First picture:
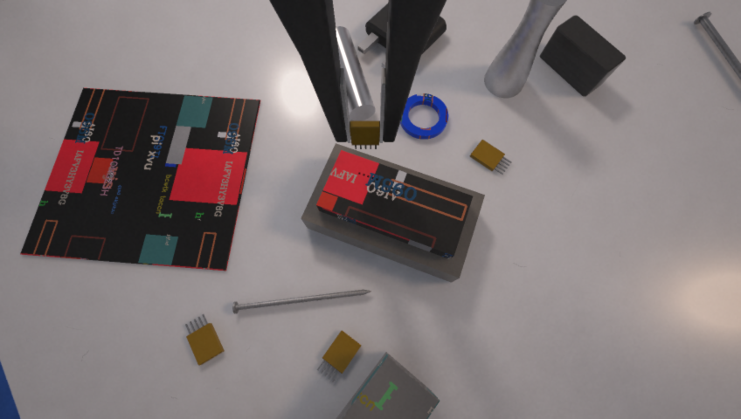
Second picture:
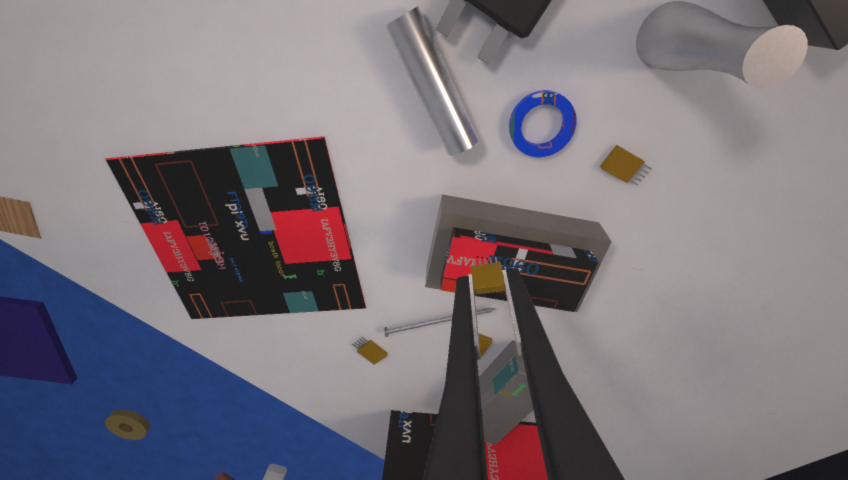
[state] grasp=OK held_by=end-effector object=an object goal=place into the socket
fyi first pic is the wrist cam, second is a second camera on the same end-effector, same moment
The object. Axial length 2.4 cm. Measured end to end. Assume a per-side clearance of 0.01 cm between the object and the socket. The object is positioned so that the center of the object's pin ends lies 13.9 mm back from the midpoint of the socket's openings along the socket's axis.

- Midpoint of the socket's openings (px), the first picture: [368, 176]
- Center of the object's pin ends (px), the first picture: [365, 148]
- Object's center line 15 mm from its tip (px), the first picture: [365, 133]
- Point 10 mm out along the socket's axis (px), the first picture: [367, 168]
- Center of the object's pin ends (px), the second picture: [485, 258]
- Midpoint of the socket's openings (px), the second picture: [487, 258]
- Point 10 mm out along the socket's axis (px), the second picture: [488, 269]
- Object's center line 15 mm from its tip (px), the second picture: [487, 277]
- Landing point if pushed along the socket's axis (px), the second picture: [482, 243]
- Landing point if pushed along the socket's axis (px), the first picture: [366, 160]
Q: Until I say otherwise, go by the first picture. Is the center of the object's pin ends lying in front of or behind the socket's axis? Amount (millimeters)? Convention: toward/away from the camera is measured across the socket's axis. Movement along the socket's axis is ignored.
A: Behind, 10 mm
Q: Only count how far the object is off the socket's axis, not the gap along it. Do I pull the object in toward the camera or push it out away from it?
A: Pull it in toward the camera, 10 mm.
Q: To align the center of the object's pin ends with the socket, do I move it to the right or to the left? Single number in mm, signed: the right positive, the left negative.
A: 1
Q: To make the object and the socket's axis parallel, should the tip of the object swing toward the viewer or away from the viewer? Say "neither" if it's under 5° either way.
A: neither
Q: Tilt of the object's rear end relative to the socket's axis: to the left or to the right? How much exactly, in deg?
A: 0.0°
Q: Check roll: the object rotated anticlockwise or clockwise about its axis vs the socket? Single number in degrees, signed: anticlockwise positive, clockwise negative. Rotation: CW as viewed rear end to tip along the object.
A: 20.9
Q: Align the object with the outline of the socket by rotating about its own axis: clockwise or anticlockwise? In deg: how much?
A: Clockwise, 20.9°
